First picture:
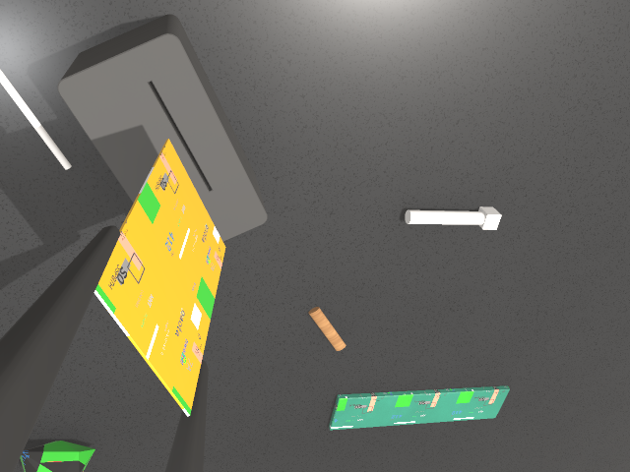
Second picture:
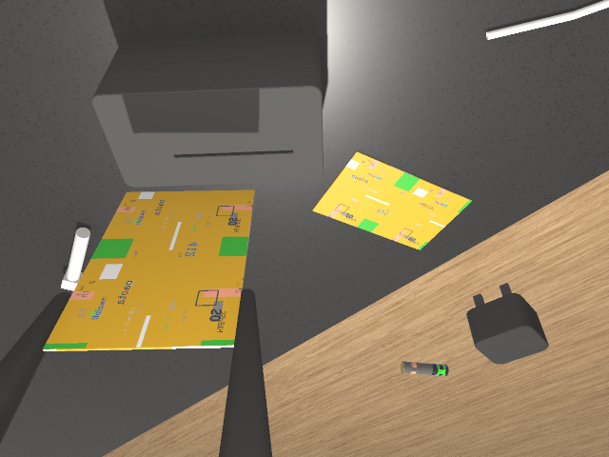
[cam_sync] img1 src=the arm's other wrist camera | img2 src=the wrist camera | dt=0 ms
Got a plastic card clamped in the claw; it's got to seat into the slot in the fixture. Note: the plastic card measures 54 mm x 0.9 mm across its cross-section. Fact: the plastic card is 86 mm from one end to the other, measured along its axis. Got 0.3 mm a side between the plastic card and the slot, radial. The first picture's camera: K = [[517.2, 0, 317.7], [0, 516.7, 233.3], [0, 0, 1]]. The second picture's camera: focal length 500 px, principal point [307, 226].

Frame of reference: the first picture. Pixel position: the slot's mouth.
[182, 140]

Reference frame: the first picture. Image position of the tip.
[198, 196]

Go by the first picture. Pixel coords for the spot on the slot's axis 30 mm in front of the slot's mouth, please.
[182, 168]

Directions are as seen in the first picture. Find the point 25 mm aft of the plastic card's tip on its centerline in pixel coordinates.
[187, 231]

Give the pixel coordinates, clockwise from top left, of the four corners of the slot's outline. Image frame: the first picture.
[148, 84], [152, 82], [211, 188], [208, 190]

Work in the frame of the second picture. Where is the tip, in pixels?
[191, 191]

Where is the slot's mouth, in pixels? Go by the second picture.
[233, 154]

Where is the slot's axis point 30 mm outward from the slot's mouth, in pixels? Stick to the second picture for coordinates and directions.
[226, 199]

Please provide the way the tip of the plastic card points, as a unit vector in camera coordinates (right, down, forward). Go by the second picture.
[-0.02, -0.57, 0.82]

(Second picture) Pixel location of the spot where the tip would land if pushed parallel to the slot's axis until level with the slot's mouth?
[199, 153]

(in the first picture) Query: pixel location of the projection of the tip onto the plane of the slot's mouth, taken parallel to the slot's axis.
[196, 170]

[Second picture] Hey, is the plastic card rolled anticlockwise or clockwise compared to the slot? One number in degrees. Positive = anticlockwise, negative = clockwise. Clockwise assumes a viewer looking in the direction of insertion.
-2

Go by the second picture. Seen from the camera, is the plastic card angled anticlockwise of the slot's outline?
No

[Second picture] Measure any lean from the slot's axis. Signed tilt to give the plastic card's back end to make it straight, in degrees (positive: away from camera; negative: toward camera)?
+12°

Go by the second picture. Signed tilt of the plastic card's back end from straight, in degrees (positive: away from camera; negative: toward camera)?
-12°

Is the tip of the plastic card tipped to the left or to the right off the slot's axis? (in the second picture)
right

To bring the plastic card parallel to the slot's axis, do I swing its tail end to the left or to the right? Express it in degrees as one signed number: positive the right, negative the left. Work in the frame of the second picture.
3

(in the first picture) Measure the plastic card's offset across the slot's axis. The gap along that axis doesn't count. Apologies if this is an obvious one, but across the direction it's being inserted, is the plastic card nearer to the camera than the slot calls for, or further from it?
further

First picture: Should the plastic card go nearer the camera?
Yes
